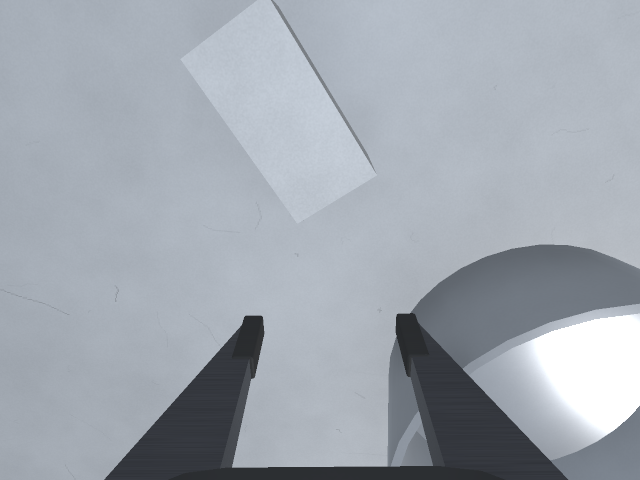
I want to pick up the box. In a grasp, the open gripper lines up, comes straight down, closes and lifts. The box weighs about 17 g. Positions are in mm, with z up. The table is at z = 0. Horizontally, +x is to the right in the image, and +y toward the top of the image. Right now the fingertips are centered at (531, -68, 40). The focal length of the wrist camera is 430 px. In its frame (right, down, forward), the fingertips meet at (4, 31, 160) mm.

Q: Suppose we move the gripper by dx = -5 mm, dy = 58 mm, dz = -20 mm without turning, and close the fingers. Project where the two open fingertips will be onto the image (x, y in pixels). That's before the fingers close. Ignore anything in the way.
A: (247, 157) and (383, 154)

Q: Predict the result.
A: It's held firmly, and lifts cleanly.

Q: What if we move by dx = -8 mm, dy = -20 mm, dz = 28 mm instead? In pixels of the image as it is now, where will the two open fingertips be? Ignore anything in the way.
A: (231, 422) and (378, 421)

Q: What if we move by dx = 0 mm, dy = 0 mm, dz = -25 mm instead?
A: (271, 291) and (386, 289)

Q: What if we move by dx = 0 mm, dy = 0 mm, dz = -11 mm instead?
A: (267, 308) and (391, 306)

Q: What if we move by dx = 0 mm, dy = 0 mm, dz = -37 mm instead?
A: (274, 278) and (383, 276)
